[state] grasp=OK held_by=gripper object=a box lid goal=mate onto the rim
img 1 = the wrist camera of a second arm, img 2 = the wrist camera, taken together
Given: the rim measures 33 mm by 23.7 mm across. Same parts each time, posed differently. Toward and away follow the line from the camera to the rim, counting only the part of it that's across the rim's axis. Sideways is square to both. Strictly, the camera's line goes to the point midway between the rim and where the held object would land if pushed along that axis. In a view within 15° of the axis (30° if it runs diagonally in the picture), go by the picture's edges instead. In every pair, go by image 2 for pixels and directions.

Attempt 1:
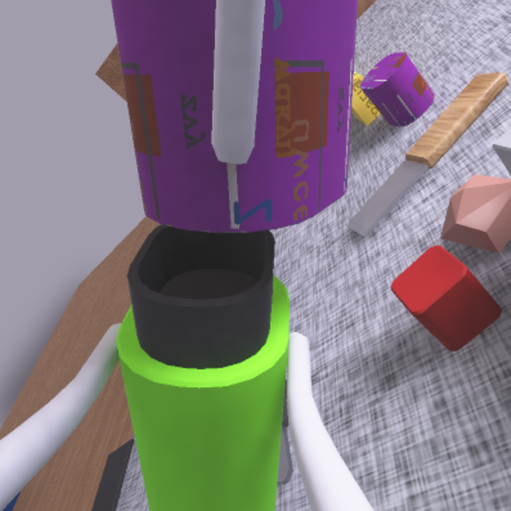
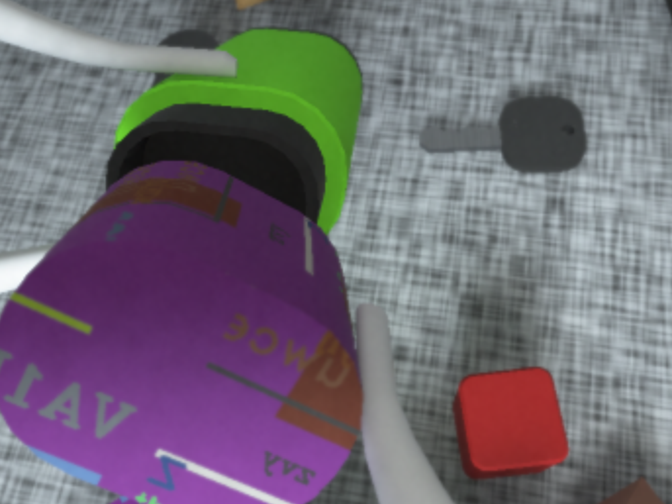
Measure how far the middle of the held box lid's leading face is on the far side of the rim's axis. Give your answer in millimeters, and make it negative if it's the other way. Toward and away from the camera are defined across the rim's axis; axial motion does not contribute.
5.3
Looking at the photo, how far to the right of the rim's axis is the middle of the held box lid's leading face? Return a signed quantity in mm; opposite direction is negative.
6.0
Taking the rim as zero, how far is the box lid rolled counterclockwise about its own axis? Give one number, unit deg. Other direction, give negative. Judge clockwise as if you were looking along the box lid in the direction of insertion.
-25
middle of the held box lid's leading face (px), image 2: (216, 274)
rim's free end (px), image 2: (211, 200)
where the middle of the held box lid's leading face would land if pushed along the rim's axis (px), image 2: (229, 247)

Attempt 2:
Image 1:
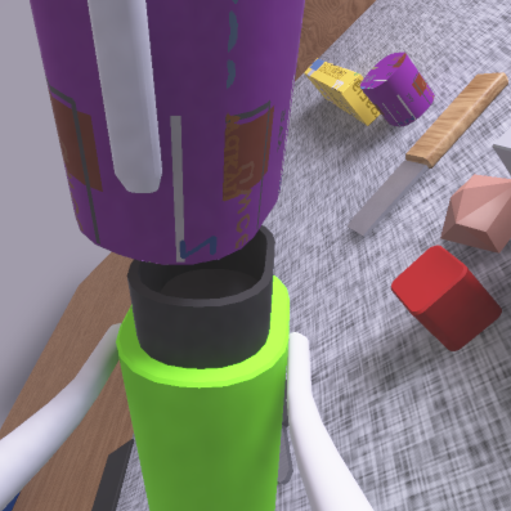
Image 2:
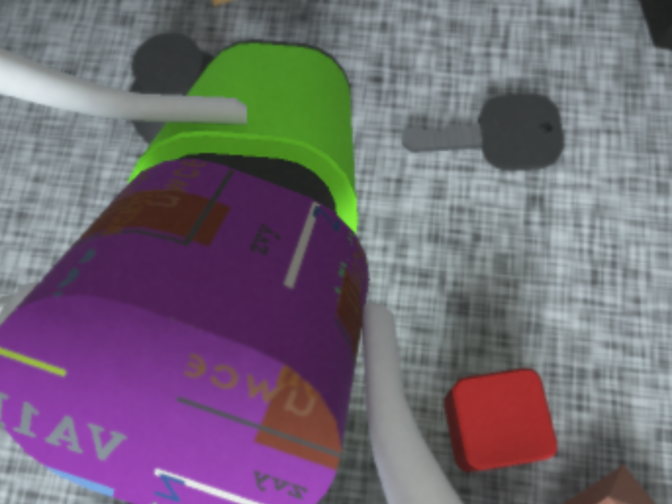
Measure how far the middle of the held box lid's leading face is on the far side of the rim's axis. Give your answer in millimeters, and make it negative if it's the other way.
-3.8
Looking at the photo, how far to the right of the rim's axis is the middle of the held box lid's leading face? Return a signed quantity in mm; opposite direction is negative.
1.4
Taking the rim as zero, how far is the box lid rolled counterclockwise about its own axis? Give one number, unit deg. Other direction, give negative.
-15
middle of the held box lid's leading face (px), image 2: (239, 263)
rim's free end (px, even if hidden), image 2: (232, 253)
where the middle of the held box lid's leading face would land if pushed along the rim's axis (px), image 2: (246, 235)

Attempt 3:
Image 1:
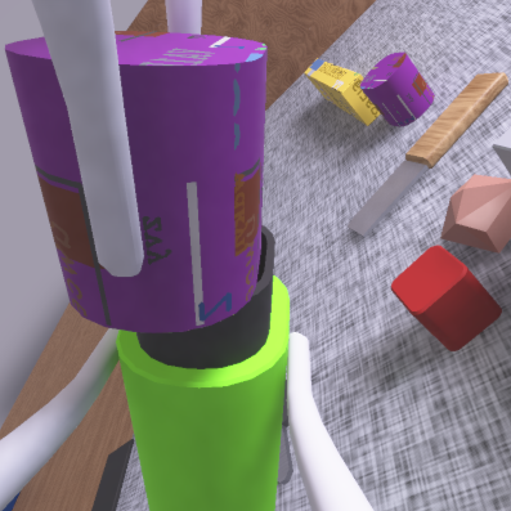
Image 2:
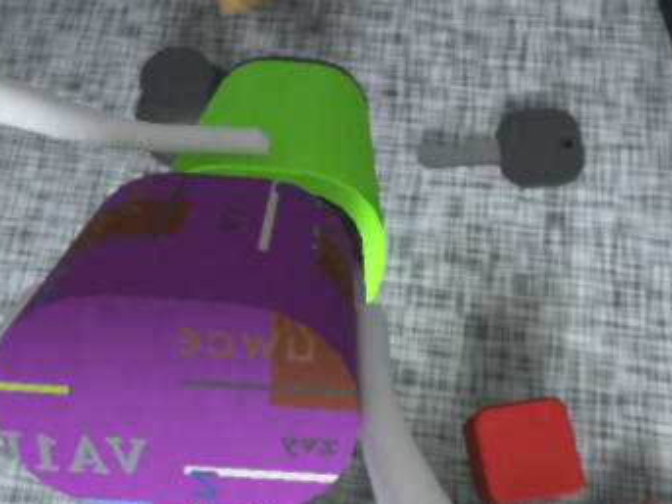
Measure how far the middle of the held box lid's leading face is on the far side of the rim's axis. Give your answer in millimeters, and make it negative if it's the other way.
-3.7
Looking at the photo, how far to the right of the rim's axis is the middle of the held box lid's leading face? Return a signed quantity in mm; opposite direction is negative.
-5.6
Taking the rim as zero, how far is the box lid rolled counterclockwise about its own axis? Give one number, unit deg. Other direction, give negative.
0
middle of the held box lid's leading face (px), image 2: (222, 266)
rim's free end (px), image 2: (255, 295)
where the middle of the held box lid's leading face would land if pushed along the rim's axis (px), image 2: (222, 265)

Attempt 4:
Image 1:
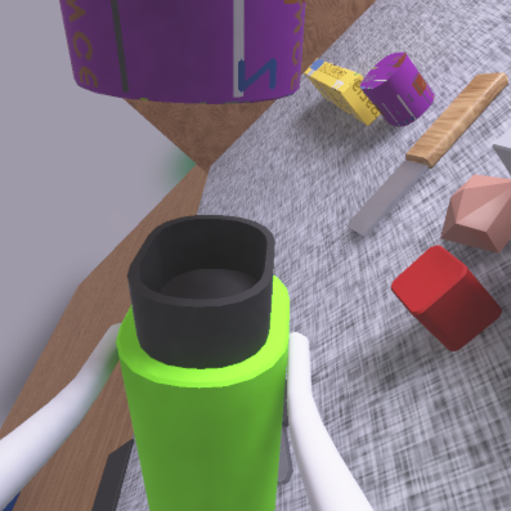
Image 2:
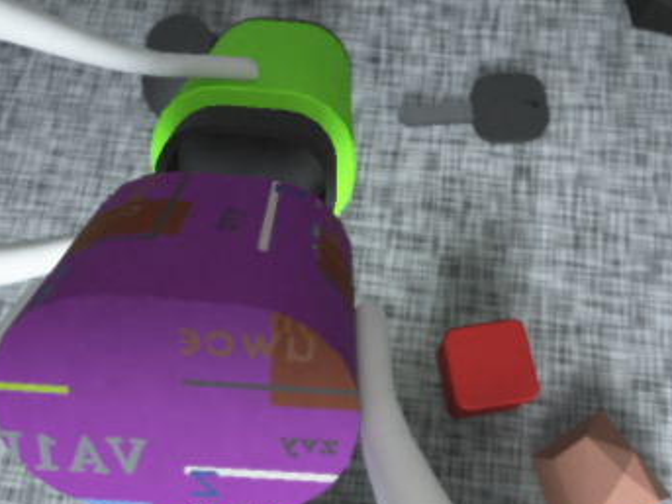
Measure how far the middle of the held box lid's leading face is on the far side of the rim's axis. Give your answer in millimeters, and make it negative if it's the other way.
0.0
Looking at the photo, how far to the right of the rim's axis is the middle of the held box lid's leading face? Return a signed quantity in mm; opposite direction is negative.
0.0
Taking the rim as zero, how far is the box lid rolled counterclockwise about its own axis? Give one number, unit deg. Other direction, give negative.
0
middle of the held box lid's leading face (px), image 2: (222, 266)
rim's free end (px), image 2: (245, 190)
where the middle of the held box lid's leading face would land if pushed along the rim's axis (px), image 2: (245, 190)
